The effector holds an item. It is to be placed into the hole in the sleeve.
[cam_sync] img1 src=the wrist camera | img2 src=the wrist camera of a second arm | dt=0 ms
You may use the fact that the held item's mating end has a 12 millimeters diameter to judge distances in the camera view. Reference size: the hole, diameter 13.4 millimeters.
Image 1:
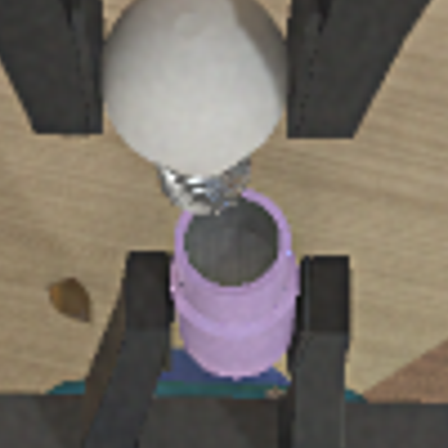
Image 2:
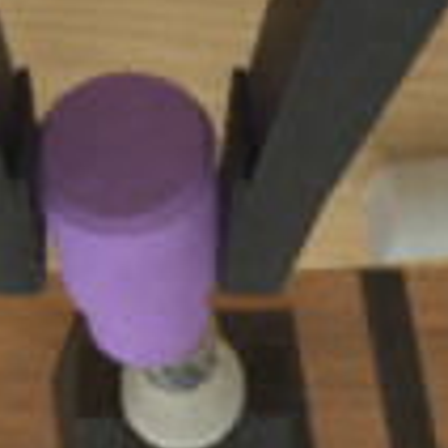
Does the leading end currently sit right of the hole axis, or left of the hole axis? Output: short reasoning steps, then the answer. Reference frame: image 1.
Leading end at (204, 173), hole at (232, 241)
Gap along the axis ≈ 14.0 mm
Pushed straight in, it lands at (208, 215)
Its miss has a component of 21.6 px left
Scale that way ≈ 7.25 px/mm
Offset = 21.6 / 7.25 = 3.0 mm
So: left

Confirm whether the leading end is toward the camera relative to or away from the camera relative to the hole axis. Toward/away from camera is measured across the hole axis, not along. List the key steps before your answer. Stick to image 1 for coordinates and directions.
Image 1: leading end at (204, 173), hole at (232, 241)
Image 2: leading end at (176, 326), hole at (147, 309)
Let g be the gap along the axis, d the offset away from image 1's camera, and s the offset to the right in image 1
s ≈ -3.0 mm
In image 1 it looks 8.8 mm out along the axis: 0.37 g + 0.93 d + 0.02 s = 8.8
In image 2 it looks 3.0 mm out along the axis: 0.43 g - 0.88 d - 0.19 s = 3.0
Solving: g = 13.9 mm, d = 4.0 mm
So: away
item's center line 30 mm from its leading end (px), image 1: (192, 52)
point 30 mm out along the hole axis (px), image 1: (227, 144)
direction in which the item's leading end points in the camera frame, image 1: [0.06, 0.31, 0.95]
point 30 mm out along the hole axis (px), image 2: (160, 391)
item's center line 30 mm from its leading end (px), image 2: (183, 399)
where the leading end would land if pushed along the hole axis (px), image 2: (171, 282)

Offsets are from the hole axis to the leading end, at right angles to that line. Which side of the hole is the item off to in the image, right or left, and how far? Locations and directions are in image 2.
Right, 3.7 mm

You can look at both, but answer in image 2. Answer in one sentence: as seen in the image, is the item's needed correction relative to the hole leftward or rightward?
Its needed correction is leftward.

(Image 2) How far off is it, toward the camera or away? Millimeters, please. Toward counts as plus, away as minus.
-3.4 mm

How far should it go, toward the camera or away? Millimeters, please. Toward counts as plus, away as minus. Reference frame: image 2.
+3.4 mm
